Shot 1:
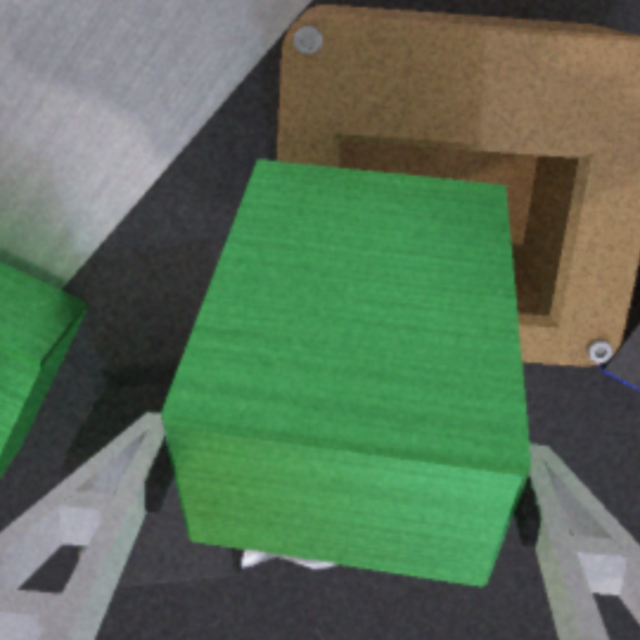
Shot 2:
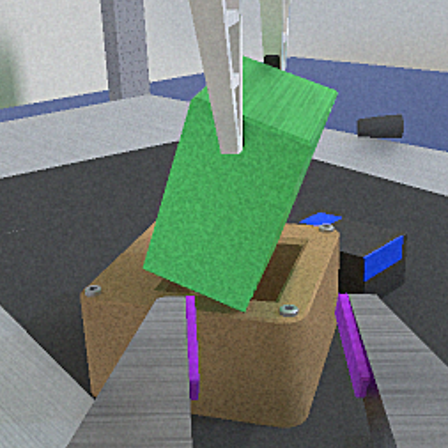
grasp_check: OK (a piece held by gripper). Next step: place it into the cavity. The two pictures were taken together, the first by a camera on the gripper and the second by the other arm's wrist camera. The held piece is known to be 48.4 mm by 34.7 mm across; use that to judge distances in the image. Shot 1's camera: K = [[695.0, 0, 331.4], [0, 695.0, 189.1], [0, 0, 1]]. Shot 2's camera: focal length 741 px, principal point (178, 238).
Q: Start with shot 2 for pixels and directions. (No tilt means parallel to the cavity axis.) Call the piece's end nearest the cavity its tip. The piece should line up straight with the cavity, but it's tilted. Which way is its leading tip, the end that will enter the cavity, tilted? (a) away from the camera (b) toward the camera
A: a
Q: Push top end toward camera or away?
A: away
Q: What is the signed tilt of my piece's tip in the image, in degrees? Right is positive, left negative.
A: -18°
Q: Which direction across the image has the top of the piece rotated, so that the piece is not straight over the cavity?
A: Right
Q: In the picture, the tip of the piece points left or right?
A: left
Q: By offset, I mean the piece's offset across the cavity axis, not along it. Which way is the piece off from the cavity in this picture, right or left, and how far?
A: Left, 7.6 mm
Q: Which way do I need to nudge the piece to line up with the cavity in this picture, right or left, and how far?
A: Right, 7.6 mm
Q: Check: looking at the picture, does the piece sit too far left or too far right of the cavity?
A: Too far left
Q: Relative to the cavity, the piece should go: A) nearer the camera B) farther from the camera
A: B
